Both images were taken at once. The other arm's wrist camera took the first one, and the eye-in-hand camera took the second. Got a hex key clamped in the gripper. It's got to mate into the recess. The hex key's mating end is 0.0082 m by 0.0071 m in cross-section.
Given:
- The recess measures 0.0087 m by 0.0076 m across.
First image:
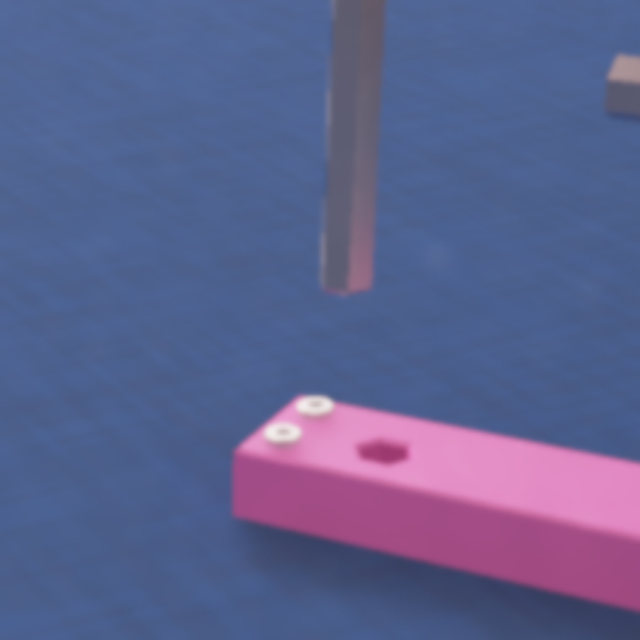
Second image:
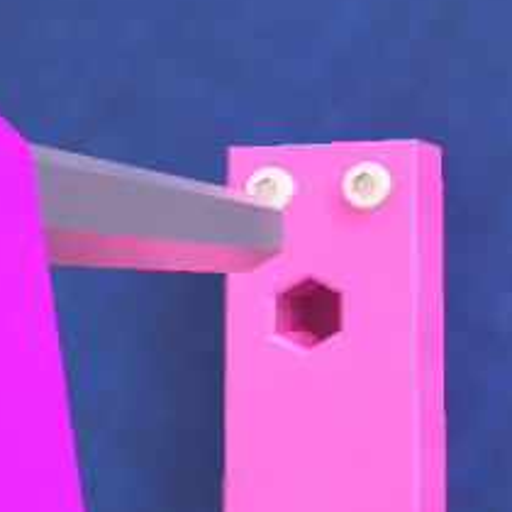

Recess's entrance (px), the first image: (385, 451)
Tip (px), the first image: (345, 287)
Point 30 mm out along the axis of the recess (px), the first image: (395, 259)
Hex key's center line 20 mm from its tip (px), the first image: (351, 151)
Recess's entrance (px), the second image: (305, 314)
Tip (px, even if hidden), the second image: (248, 232)
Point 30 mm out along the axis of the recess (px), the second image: (178, 328)
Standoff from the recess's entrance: 23.2 mm
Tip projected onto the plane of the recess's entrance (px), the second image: (334, 237)
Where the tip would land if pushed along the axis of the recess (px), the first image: (339, 431)

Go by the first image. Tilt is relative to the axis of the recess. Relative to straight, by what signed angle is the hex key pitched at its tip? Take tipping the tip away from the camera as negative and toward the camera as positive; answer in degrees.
+4°

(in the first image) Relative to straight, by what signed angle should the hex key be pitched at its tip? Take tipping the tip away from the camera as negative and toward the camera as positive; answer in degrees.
-4°

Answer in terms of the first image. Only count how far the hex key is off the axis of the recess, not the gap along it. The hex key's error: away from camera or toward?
Away from the camera.

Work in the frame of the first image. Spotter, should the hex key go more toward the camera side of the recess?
Yes

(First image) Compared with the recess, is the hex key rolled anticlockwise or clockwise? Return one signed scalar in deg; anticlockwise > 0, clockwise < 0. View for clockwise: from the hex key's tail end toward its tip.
0
